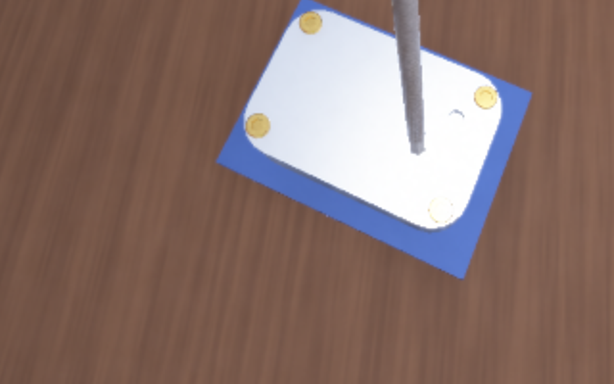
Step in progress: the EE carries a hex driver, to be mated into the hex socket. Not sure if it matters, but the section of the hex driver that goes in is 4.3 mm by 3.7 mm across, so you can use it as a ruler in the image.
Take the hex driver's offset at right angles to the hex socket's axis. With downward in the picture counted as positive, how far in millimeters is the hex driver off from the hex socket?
+11.3 mm
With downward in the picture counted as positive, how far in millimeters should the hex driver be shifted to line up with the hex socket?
-11.3 mm
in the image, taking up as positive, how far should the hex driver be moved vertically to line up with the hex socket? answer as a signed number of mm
+11.3 mm
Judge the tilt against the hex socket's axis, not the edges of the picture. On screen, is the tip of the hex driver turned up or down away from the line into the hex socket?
down
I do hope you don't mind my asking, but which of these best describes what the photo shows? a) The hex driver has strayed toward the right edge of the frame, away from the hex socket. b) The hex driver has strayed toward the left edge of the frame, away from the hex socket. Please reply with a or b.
b
